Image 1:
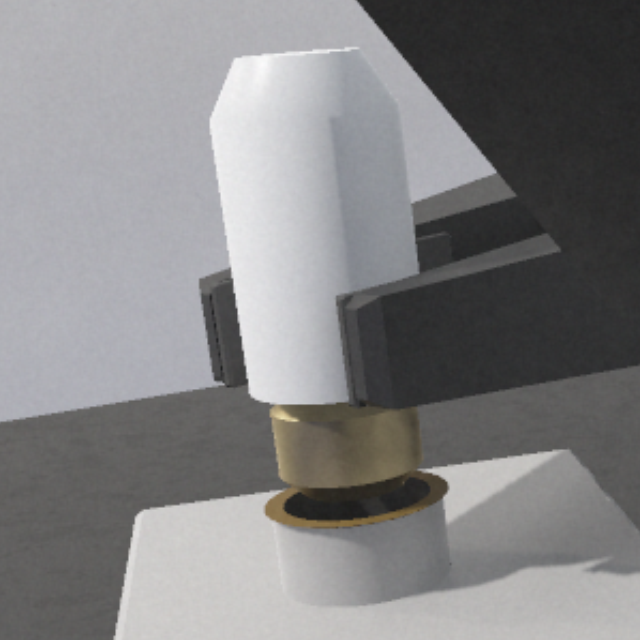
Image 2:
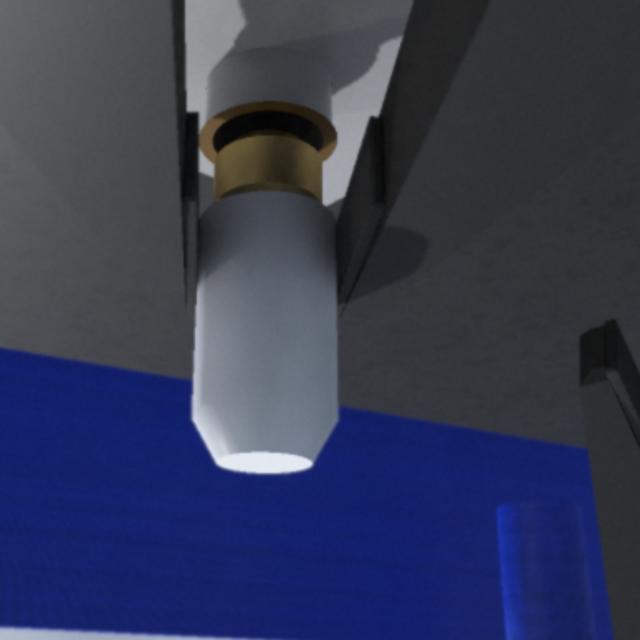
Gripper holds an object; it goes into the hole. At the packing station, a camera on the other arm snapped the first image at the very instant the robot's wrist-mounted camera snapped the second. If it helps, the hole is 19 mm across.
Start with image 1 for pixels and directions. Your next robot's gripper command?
It's lined up and straight, so slide it straight in.

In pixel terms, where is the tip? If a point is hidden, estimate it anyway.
(355, 486)

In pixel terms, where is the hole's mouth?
(357, 497)

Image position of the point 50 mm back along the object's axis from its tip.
(302, 92)

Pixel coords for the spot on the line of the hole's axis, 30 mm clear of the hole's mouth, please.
(327, 268)

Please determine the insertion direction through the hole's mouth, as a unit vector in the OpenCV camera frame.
[0.07, 0.96, 0.27]

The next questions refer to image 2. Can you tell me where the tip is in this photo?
(268, 151)

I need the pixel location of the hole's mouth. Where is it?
(267, 142)

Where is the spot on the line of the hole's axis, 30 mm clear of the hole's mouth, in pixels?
(265, 304)

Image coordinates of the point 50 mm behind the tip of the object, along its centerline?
(264, 434)

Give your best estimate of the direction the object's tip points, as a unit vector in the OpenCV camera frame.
[0.04, -0.96, 0.29]

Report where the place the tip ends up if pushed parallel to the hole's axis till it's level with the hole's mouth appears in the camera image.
(268, 142)

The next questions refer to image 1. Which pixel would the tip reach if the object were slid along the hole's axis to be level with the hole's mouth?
(356, 497)
